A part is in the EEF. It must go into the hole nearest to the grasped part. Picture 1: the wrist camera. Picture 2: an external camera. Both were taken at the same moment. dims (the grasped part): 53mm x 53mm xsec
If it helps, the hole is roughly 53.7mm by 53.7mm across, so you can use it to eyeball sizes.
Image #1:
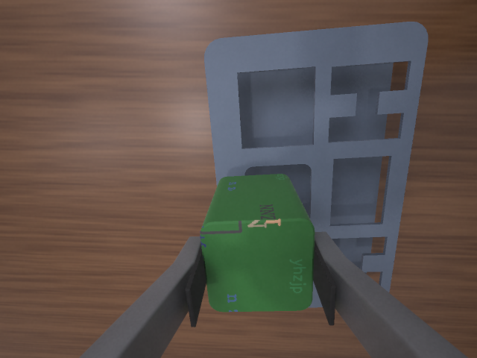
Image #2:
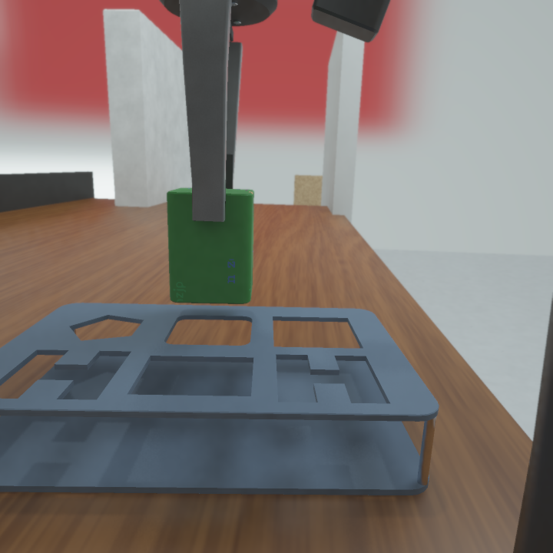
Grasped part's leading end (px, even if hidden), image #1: (255, 208)
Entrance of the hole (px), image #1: (278, 196)
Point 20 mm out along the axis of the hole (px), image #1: (281, 206)
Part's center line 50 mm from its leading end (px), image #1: (257, 245)
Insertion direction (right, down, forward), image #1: [0.04, -0.31, 0.95]
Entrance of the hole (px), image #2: (211, 329)
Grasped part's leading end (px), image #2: (214, 292)
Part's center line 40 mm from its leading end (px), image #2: (213, 235)
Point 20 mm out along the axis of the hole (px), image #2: (211, 300)
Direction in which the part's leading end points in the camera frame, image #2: [-0.03, 0.97, 0.25]
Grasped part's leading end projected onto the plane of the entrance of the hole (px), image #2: (214, 319)
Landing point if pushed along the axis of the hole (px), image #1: (254, 198)
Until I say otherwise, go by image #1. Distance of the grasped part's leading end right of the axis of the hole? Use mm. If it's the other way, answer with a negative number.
-19.5
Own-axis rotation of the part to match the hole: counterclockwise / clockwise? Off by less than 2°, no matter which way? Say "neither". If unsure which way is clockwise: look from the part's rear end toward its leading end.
neither
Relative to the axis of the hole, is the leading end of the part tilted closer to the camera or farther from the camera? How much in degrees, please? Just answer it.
0°
